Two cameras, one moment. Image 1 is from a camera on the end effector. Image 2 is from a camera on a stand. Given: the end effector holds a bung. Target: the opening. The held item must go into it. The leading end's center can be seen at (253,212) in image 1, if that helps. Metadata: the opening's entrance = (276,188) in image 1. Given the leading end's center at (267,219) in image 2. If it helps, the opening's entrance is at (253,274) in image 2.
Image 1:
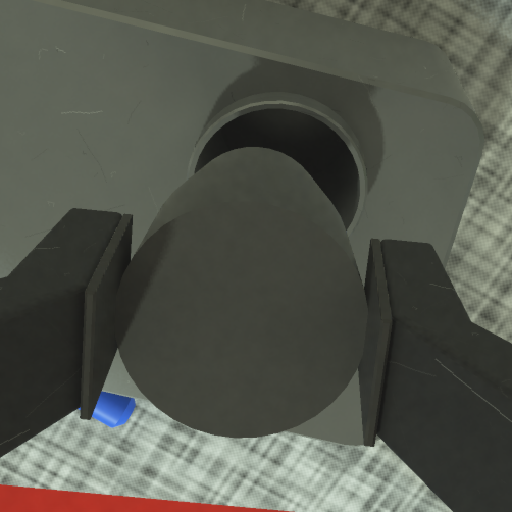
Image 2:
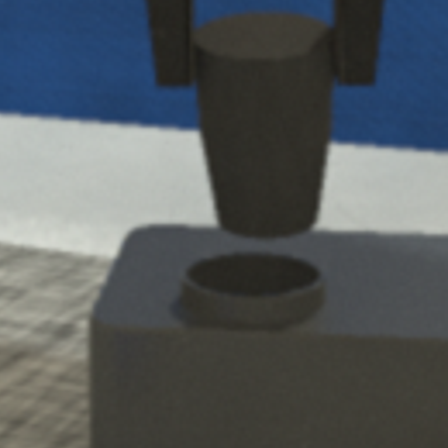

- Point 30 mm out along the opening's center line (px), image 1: (265,269)
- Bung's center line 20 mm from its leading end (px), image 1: (248,259)
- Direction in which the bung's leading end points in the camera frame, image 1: [-0.02, -0.22, 0.98]
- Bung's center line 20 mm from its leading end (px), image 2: (265,128)
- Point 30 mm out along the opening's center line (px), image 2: (253,134)
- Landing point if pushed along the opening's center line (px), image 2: (267,274)
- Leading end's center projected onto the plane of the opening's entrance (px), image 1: (259,184)

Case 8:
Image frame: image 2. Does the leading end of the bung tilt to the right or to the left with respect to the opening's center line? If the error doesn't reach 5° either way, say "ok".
ok

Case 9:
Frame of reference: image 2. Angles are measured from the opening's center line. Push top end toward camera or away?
away

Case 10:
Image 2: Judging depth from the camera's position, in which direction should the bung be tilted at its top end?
Away from the camera's position

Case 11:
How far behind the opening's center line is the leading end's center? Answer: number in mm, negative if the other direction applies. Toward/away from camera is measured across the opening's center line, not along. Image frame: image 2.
-0.2

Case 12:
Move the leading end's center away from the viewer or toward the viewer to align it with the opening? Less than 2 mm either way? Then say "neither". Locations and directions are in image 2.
neither
